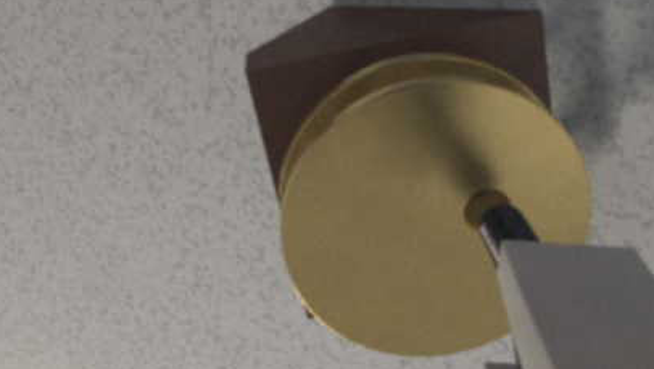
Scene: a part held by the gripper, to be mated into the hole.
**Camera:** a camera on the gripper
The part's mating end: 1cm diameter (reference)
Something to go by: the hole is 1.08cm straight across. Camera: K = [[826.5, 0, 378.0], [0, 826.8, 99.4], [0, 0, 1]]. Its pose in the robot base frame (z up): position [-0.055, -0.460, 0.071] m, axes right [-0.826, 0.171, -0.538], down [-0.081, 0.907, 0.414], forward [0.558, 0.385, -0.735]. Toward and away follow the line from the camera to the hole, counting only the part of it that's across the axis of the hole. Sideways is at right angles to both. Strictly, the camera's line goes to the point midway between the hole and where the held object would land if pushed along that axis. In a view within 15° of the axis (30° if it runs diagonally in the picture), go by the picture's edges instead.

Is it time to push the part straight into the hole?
Not yet. Swing the part's rear end 5° away from the viewer, pivoting on its tip. Move the part 1 mm to the left and 2 mm away from the viewer. Then guide it straight in.
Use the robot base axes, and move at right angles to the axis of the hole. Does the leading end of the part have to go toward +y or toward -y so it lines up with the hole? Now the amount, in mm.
+y, 2 mm
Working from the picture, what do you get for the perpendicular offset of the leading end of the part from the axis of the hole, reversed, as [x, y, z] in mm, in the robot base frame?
[0.5, 2.1, 0.4]
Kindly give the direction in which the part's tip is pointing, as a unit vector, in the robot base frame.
[0.64, 0.09, -0.77]
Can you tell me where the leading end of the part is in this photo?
(501, 224)
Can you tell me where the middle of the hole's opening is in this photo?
(487, 210)
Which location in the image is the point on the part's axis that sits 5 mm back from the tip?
(507, 235)
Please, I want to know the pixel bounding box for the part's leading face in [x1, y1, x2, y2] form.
[478, 203, 524, 245]
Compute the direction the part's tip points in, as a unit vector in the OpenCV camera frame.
[-0.10, -0.29, 0.95]
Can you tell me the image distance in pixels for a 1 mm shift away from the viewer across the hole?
3.9
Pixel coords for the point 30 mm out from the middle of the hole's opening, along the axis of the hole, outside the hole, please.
(529, 290)
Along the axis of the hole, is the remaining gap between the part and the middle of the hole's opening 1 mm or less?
No
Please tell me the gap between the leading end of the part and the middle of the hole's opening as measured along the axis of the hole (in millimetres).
10 mm
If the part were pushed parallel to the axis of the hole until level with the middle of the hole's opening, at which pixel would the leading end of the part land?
(489, 202)
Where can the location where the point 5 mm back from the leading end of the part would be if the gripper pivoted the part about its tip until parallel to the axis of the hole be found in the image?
(508, 237)
